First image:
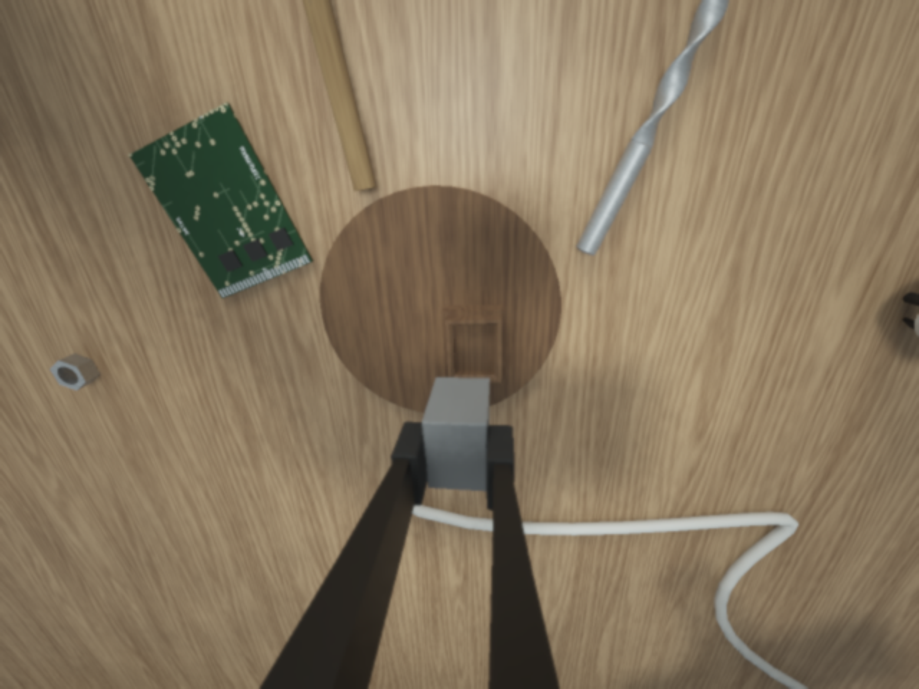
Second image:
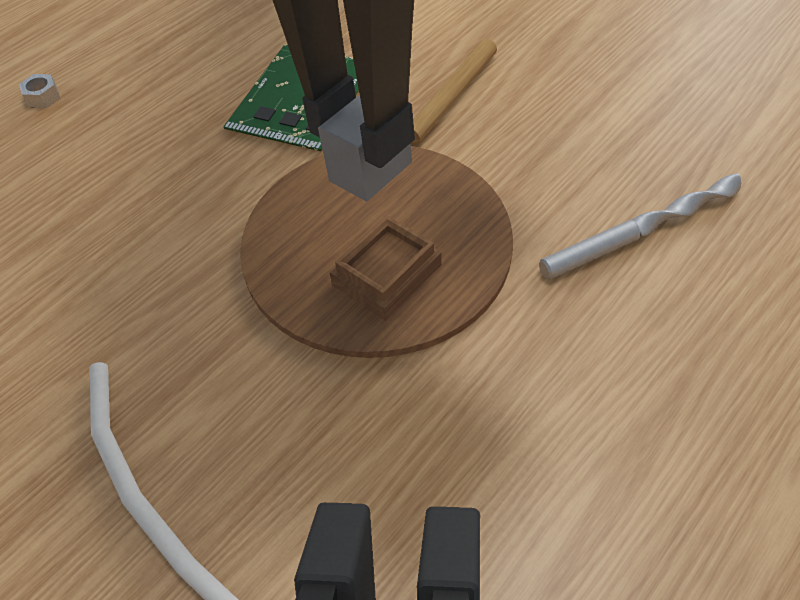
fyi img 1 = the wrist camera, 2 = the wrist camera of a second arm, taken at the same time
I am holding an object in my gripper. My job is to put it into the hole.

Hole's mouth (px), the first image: (474, 352)
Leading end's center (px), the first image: (463, 407)
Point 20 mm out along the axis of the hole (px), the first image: (473, 375)
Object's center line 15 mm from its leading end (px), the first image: (459, 437)
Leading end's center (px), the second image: (370, 172)
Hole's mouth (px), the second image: (384, 252)
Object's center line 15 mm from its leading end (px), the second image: (365, 138)
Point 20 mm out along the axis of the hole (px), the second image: (381, 217)
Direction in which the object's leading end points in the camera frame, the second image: [0.08, 0.62, 0.78]
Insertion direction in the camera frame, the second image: [0.05, 0.60, 0.80]
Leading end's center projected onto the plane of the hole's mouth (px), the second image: (378, 249)
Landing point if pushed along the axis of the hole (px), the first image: (468, 353)
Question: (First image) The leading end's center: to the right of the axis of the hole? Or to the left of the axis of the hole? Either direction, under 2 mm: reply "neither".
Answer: Left
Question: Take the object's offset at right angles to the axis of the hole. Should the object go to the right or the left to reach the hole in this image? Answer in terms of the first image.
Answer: The right
